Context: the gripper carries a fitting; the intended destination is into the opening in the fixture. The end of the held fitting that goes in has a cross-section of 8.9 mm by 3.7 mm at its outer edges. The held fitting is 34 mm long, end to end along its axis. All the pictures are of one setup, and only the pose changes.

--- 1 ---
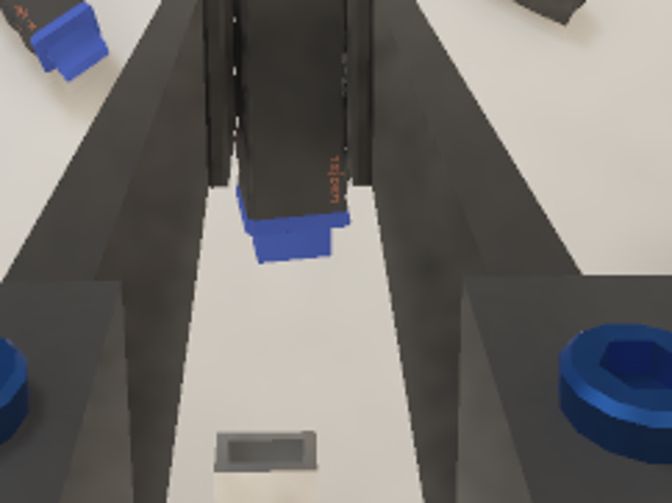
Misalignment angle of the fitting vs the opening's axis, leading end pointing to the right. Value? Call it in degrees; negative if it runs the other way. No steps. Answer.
0
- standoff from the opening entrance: 2.31 cm

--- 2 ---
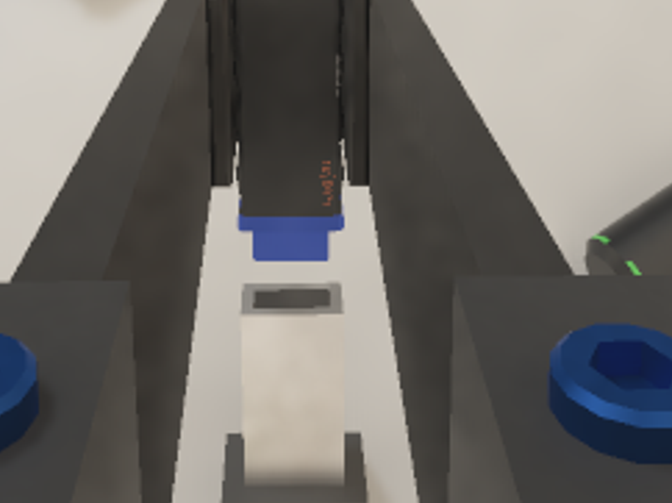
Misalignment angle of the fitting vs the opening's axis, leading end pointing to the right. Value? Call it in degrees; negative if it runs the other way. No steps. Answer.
0
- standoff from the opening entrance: 0.59 cm

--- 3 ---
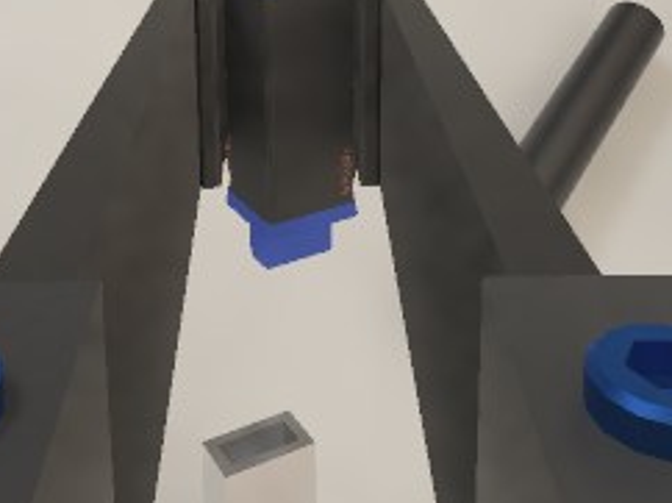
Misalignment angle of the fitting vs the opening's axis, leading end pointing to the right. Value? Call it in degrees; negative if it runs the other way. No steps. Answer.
0
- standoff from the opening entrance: 2.36 cm

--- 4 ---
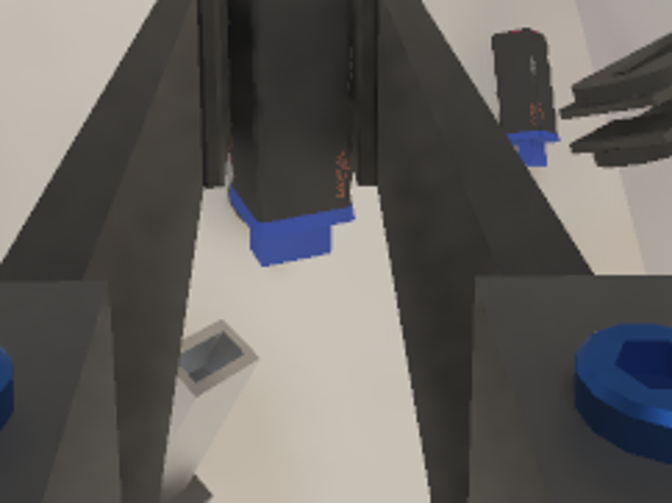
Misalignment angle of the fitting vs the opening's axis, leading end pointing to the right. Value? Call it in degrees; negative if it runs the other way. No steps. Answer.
27
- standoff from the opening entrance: 1.32 cm

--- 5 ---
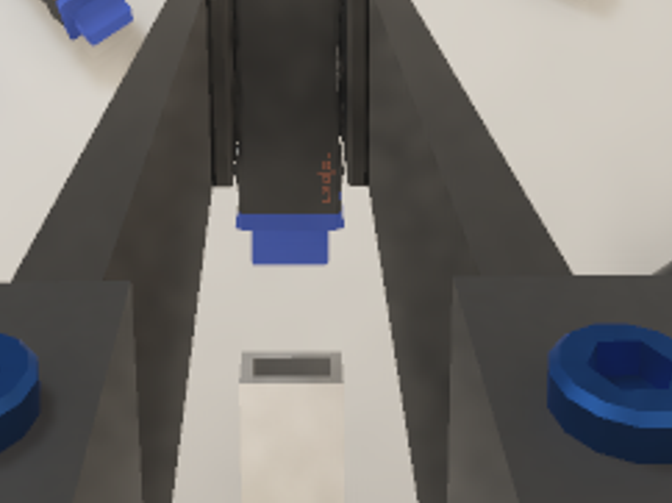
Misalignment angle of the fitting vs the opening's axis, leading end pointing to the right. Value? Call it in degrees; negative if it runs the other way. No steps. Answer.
0
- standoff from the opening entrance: 1.35 cm

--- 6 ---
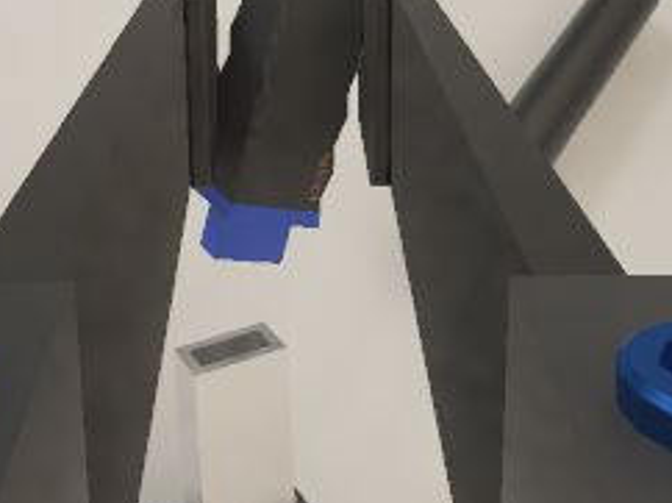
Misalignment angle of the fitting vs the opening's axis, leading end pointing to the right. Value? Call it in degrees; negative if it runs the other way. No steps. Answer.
-18
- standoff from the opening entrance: 1.40 cm

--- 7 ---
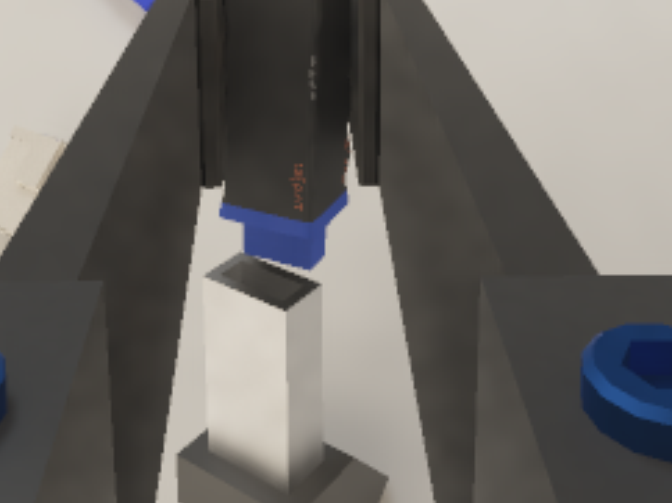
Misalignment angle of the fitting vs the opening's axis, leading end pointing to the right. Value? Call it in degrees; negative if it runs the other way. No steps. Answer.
-2
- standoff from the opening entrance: 0.09 cm
